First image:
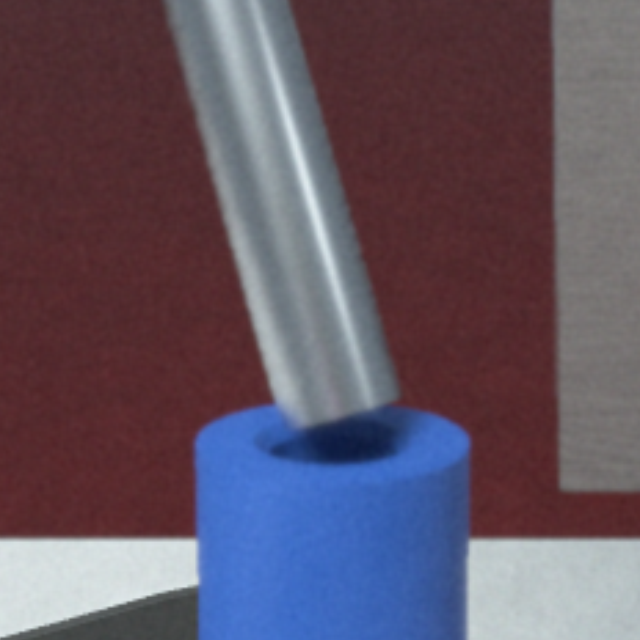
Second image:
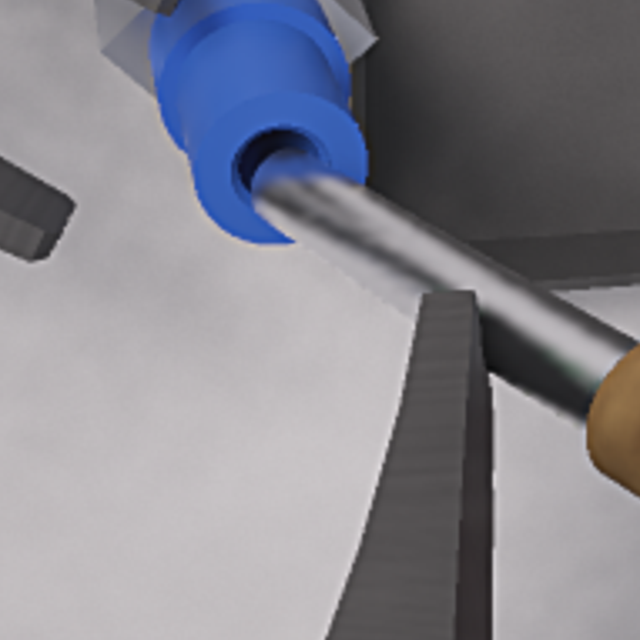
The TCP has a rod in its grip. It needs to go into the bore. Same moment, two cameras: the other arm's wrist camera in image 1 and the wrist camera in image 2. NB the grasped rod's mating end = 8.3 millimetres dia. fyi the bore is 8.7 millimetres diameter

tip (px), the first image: (343, 413)
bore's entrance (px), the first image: (332, 440)
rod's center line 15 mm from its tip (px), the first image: (281, 200)
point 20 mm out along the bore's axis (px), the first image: (332, 146)
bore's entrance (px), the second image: (281, 170)
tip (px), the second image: (286, 186)
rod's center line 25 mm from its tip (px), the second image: (423, 273)
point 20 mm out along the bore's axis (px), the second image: (316, 274)
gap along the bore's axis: 0.17 cm
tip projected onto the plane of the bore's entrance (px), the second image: (283, 178)
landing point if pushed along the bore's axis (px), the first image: (343, 437)

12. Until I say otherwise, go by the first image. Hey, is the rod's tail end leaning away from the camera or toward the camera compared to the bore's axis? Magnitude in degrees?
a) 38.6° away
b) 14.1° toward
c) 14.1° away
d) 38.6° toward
c

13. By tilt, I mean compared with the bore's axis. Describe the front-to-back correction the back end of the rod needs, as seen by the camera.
Leaning toward the camera

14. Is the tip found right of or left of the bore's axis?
right

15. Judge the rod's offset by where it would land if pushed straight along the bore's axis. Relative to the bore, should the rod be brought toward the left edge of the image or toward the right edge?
It should be brought toward the left edge.

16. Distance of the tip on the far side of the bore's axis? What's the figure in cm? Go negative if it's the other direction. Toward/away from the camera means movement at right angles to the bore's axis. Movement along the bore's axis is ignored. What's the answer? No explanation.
0.07

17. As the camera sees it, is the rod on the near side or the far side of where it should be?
the far side

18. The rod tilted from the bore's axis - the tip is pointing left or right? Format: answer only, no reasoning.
right

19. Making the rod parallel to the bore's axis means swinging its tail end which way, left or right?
right

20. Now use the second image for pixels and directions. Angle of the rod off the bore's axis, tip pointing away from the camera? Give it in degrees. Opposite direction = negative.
2.1
